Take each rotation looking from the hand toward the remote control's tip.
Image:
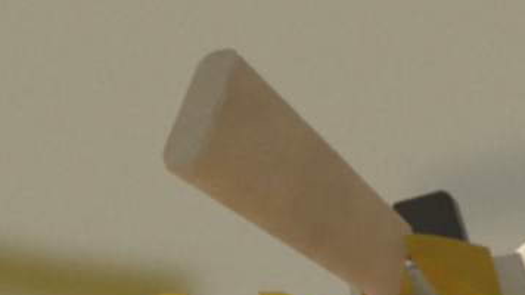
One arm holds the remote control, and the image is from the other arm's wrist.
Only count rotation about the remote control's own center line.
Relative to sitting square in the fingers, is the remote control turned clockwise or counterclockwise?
Counterclockwise
